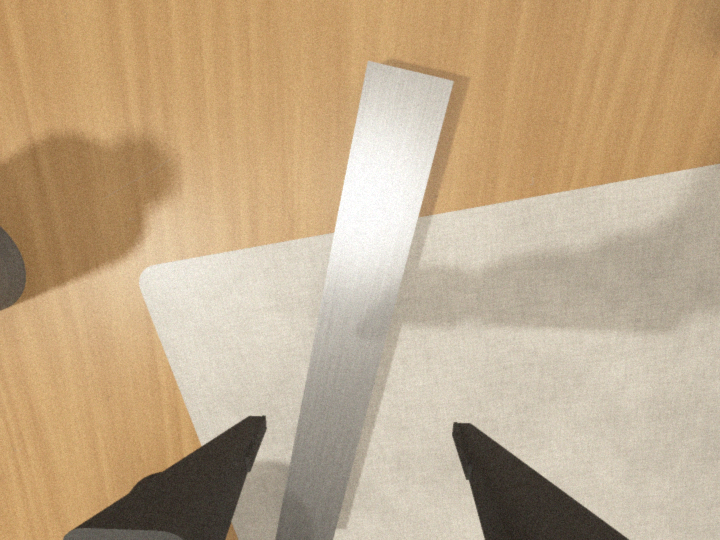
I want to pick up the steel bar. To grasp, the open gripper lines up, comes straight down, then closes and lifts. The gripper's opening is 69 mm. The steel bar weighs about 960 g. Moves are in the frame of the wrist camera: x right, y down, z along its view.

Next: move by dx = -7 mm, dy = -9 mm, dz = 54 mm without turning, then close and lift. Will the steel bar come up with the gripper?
Yes.

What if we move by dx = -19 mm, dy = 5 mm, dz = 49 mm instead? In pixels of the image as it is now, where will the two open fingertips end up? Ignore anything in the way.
(255, 388) and (389, 392)

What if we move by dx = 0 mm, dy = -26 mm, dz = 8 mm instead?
(271, 346) and (447, 351)

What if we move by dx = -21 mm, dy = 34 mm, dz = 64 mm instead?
(260, 431) and (383, 435)
